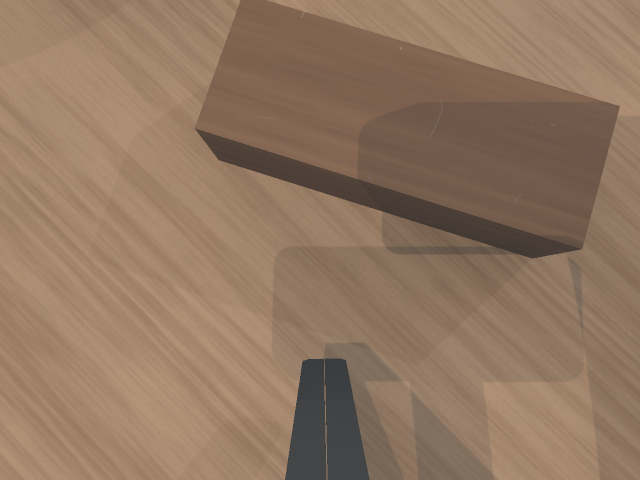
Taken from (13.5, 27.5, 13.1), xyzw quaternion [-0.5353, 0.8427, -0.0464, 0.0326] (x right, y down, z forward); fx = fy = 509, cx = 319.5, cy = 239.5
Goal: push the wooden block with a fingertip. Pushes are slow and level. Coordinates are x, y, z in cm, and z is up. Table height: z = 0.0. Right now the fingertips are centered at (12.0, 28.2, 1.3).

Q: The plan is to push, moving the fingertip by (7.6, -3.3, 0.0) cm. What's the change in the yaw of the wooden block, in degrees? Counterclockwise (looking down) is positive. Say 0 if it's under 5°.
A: -42

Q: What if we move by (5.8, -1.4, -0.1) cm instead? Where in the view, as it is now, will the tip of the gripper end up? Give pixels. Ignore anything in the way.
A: (275, 121)

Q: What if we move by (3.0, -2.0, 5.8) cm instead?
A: (368, 133)
